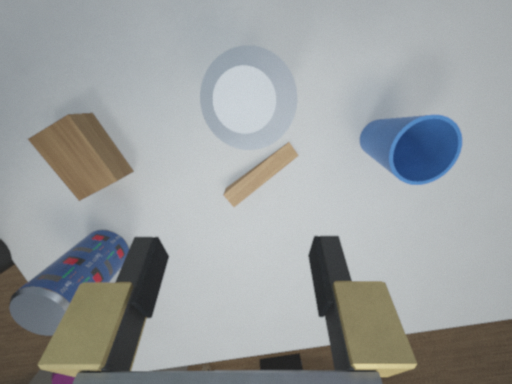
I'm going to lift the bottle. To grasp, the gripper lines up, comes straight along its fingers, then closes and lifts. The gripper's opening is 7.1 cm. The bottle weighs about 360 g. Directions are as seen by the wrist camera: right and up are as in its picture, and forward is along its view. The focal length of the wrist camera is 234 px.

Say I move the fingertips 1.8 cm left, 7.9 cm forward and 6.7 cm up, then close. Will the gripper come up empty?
Yes
